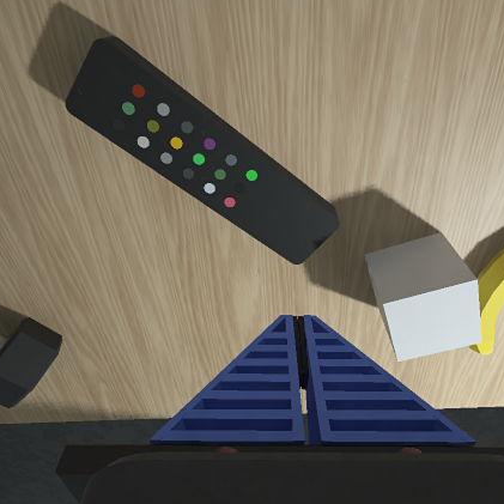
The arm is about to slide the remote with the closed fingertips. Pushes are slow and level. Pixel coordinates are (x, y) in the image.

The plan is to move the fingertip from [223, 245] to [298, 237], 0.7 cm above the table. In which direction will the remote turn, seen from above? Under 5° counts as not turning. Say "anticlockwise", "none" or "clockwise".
anticlockwise
